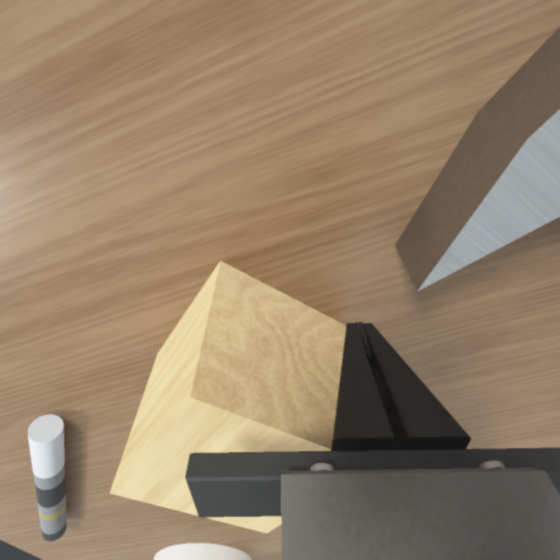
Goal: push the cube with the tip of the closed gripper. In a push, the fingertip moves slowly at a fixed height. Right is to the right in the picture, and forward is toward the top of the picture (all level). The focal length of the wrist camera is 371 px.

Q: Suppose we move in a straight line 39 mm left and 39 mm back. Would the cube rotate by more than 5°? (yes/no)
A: no
